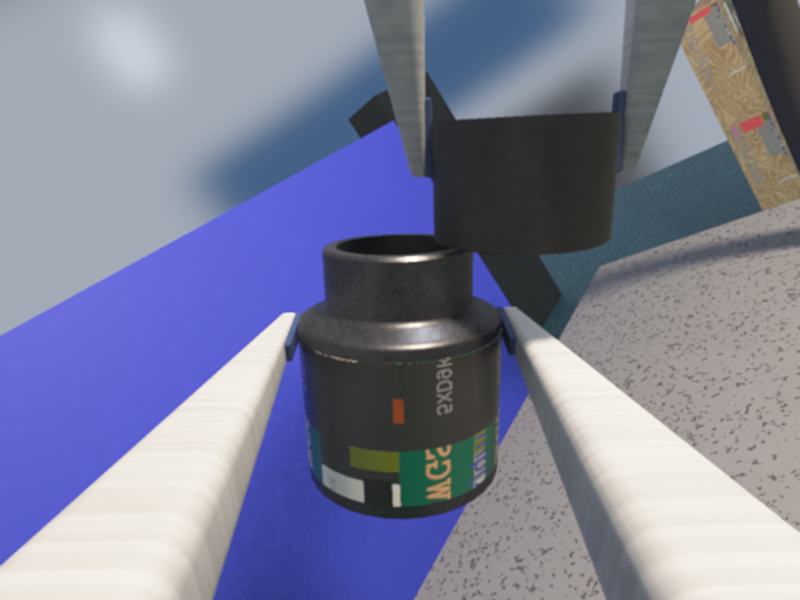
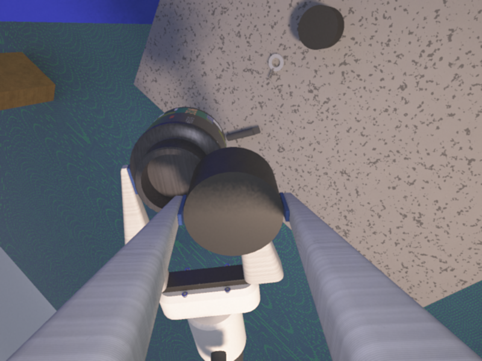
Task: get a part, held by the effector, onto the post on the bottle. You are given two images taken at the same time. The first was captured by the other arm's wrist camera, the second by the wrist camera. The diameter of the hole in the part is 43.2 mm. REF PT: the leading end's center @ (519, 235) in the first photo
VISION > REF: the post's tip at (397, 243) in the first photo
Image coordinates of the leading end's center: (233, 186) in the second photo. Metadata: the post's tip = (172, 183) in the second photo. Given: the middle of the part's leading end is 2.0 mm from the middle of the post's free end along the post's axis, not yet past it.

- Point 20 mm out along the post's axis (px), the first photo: (395, 170)
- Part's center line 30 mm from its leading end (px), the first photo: (522, 119)
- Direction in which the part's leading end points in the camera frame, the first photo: [0.05, 0.95, 0.31]
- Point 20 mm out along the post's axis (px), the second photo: (166, 200)
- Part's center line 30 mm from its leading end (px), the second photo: (233, 216)
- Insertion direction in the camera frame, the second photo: [-0.03, -0.41, 0.91]
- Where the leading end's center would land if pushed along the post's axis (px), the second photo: (233, 184)
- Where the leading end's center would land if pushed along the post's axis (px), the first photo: (519, 243)
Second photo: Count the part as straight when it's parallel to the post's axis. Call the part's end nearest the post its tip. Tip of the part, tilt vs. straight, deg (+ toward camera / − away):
2.9°
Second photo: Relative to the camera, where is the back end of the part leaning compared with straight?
Away from the camera
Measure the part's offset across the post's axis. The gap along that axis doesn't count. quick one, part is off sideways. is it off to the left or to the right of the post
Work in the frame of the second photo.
to the right
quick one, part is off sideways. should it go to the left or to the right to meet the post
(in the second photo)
to the left
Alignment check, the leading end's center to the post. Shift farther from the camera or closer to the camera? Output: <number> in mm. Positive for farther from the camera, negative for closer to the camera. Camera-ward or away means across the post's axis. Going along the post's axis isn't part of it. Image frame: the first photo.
1
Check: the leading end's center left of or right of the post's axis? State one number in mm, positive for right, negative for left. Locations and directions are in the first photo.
34
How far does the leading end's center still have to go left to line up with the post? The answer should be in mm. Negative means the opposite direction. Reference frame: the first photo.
34
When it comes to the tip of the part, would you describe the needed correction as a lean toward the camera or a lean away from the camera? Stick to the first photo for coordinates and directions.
Toward
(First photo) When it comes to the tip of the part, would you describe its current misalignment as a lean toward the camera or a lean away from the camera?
Away
